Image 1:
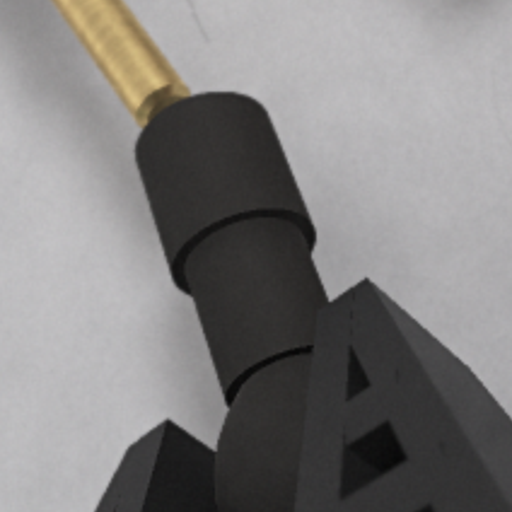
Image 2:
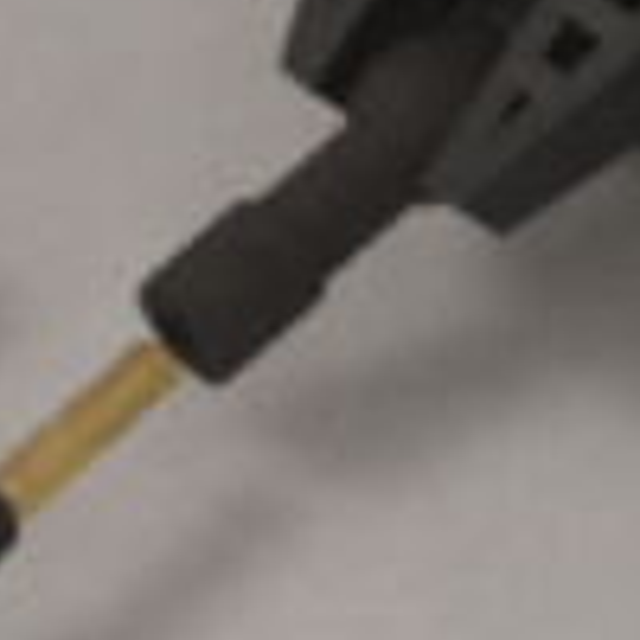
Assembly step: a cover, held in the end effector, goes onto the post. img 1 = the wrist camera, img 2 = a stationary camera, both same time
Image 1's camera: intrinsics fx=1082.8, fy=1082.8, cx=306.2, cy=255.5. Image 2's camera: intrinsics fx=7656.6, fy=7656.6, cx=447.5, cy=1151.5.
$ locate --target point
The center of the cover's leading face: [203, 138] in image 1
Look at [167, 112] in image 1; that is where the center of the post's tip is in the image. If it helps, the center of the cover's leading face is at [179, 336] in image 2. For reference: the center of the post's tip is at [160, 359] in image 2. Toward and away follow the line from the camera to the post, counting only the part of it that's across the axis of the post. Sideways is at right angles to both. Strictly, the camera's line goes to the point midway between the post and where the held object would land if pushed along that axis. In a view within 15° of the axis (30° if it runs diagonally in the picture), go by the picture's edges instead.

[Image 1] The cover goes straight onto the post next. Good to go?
Not yet. Swing the cover's back end 13° right and 9° away from the camera, pivoting on its leading end. Shift the cover 1.1 mm left. Then slide it straight on.
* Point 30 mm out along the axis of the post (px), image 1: [363, 385]
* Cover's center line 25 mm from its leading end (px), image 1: [292, 390]
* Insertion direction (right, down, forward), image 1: [-0.54, -0.74, 0.39]
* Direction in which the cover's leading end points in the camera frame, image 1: [-0.31, -0.80, 0.52]
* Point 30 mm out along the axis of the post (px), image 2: [363, 176]
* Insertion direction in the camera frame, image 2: [-0.61, 0.62, -0.50]
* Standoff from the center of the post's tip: 3.9 mm
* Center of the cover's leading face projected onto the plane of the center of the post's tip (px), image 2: [152, 361]
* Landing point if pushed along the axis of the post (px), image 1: [180, 107]
